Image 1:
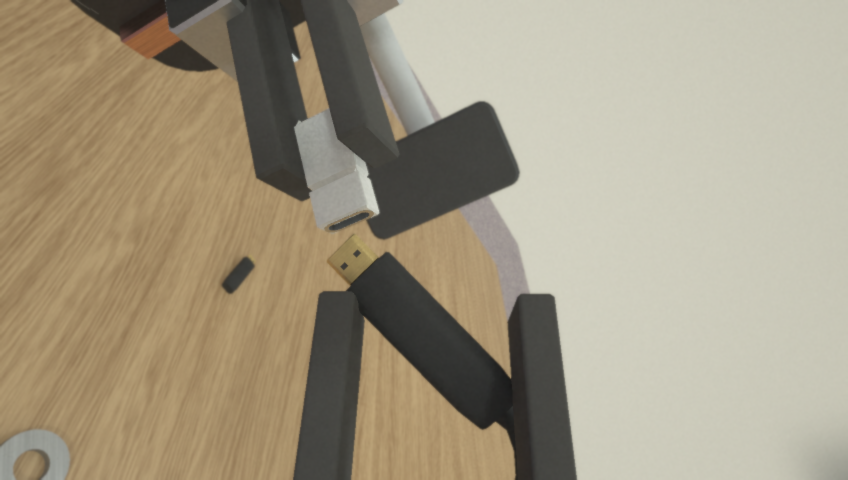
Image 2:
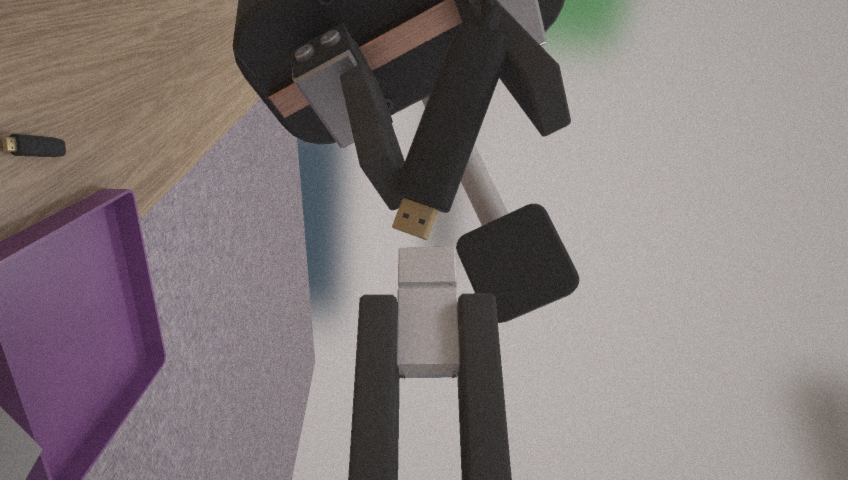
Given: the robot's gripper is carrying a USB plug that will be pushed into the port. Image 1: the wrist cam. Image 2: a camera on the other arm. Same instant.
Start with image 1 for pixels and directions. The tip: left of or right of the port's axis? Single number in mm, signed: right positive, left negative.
-2.9

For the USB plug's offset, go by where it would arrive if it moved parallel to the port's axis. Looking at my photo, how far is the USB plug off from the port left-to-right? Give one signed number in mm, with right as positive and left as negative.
-2.9 mm

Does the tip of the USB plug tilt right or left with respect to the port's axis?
Left

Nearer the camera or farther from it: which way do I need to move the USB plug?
Nearer the camera.

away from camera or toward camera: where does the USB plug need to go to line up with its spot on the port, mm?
toward camera, 2.4 mm

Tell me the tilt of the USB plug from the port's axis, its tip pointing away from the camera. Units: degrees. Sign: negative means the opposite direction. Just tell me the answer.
-16

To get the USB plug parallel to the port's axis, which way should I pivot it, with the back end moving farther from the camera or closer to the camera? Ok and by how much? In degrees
Closer, 16°

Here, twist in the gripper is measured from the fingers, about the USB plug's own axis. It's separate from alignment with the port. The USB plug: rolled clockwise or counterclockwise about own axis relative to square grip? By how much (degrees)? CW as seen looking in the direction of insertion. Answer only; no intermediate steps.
Counterclockwise, 3°

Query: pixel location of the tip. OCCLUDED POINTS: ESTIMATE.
(340, 247)

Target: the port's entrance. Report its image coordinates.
(348, 221)

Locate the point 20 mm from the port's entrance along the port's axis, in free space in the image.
(373, 317)

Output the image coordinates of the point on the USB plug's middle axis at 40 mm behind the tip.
(479, 388)

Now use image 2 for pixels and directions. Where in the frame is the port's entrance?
(426, 252)

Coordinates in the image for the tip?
(409, 234)

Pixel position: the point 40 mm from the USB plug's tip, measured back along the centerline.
(474, 60)

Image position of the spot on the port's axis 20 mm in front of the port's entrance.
(425, 176)

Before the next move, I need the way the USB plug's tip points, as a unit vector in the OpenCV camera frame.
[-0.35, 0.94, -0.04]

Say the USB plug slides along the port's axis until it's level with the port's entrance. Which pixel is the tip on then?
(409, 250)

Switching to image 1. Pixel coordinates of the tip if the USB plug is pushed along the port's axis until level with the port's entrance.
(335, 229)

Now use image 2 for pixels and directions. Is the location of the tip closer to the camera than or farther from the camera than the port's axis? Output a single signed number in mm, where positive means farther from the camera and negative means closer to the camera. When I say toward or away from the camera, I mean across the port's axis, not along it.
-0.9

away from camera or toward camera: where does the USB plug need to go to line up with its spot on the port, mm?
away from camera, 0.9 mm
